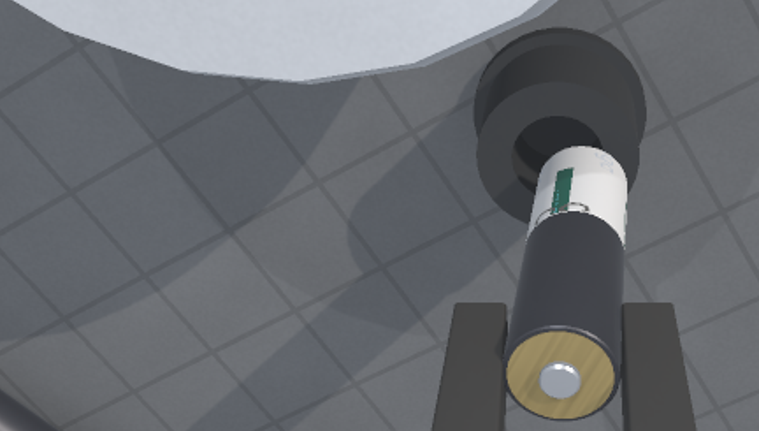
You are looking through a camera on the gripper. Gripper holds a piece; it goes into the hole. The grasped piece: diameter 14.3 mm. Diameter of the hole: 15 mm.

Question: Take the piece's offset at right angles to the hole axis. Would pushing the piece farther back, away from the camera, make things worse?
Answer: Yes

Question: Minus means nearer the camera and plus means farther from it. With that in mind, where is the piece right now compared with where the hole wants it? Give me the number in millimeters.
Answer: +3.0 mm

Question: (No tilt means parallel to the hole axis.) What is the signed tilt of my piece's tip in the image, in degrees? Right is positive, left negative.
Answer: 3°

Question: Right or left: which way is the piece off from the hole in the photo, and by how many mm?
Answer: Right, 4.1 mm

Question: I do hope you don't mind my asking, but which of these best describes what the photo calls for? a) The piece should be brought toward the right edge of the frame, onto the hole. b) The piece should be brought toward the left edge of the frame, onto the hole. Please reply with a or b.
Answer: b
